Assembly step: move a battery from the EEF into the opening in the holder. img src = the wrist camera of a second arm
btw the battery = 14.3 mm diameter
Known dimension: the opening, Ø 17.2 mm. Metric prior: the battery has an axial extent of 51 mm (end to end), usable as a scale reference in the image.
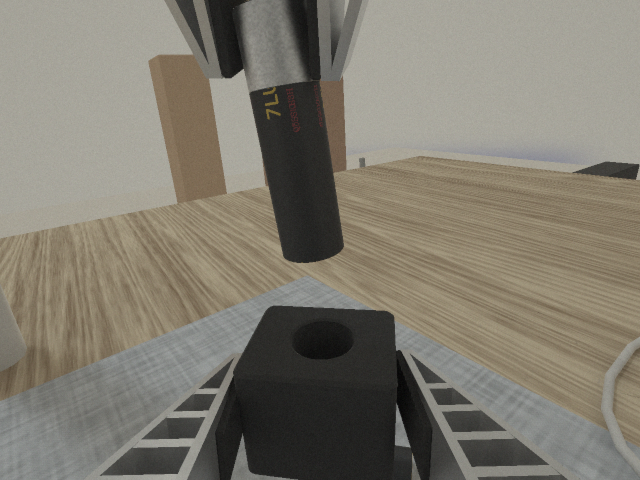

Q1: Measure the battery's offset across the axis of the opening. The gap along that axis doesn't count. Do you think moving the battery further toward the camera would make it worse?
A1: Yes
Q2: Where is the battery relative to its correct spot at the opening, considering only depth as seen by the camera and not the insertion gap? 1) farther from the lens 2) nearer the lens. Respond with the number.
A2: 2
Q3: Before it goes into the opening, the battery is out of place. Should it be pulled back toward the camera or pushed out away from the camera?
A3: Pushed out
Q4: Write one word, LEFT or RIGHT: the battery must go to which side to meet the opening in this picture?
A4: RIGHT
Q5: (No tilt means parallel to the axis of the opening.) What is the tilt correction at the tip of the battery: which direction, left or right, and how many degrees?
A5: Left, 7°
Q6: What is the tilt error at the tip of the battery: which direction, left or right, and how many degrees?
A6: Right, 7°
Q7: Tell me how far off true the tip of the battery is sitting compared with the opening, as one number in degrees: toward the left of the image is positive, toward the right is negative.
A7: -7°
